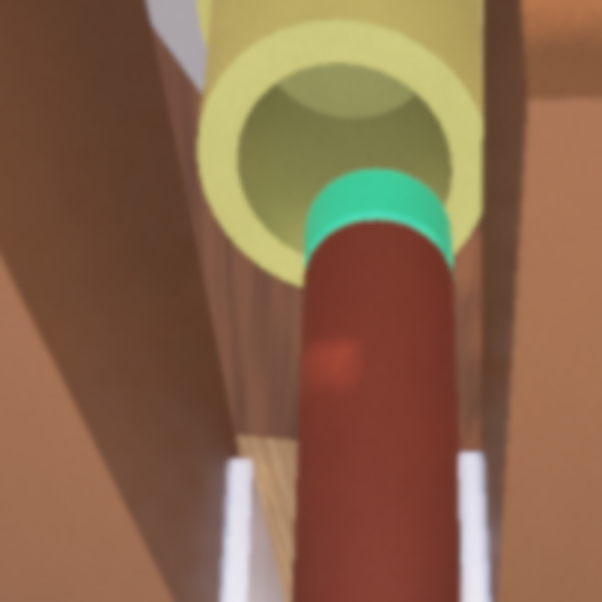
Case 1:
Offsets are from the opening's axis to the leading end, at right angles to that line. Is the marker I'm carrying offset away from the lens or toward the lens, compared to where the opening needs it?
It's offset away from the lens.
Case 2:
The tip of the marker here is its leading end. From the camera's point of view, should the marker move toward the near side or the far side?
Toward the near side.
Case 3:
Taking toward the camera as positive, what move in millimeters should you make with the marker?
2.0 mm
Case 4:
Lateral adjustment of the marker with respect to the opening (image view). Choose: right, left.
Left
